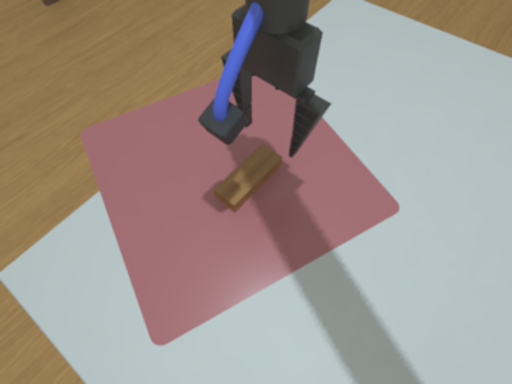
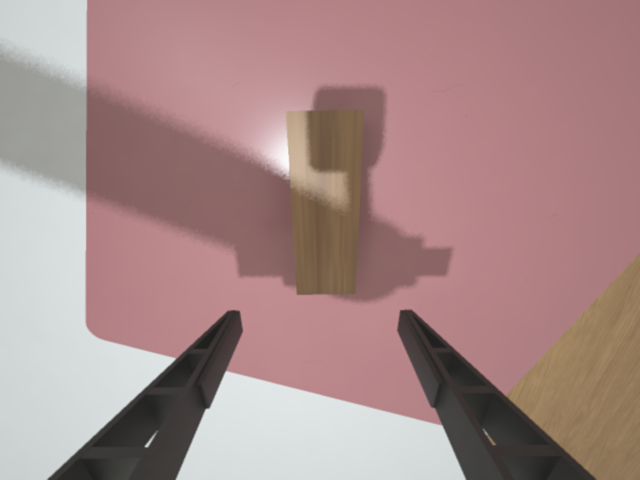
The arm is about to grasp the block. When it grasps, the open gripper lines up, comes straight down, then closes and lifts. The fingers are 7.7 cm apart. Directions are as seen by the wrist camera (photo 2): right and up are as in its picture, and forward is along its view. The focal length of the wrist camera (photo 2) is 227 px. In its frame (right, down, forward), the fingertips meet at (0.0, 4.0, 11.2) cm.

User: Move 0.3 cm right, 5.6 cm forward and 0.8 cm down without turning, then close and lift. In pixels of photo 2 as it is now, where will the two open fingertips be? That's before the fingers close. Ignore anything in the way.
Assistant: (271, 304) and (375, 303)

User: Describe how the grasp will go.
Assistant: The fingers miss it, and close on air.

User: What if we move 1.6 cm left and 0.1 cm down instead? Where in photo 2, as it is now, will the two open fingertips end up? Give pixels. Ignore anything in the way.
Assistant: (209, 322) and (366, 322)

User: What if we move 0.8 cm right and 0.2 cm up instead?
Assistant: (257, 316) and (413, 316)

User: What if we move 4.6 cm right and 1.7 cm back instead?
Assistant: (337, 335) and (521, 334)

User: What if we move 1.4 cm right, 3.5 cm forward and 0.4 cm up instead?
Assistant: (281, 294) and (400, 294)

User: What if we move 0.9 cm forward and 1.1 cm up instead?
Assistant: (247, 293) and (392, 292)

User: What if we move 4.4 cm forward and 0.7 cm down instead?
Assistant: (264, 308) and (375, 307)

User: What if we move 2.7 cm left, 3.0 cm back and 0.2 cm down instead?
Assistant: (138, 356) and (352, 355)

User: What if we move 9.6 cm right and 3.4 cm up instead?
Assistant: (437, 252) and (593, 252)
